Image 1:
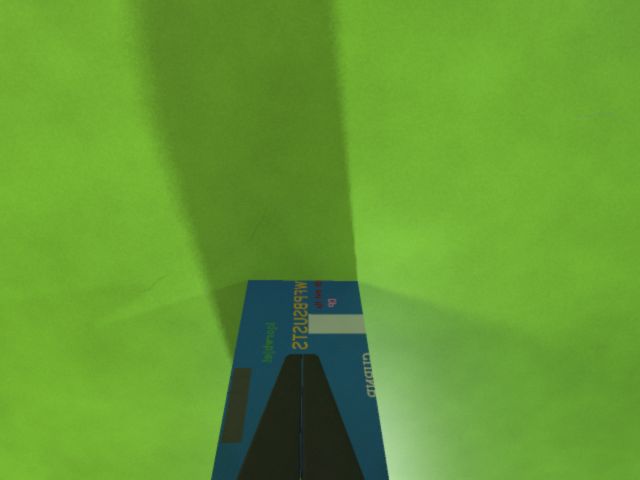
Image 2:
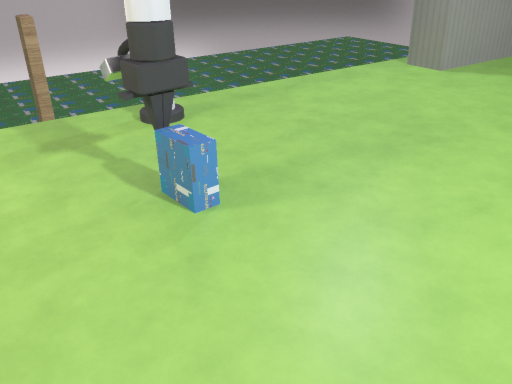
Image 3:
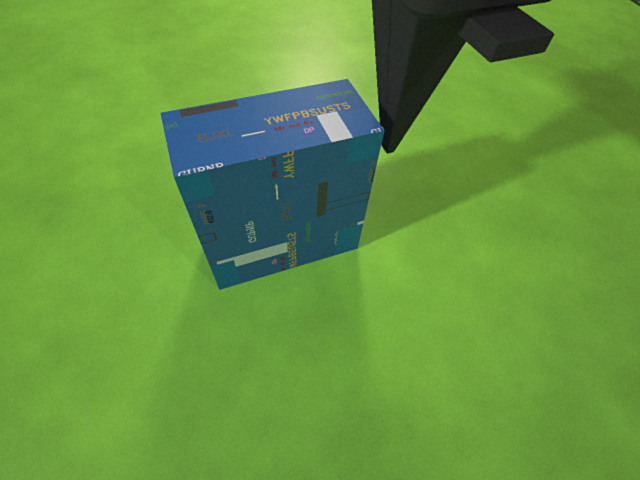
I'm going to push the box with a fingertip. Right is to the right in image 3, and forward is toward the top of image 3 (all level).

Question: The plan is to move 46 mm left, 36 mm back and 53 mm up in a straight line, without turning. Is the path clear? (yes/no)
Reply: no
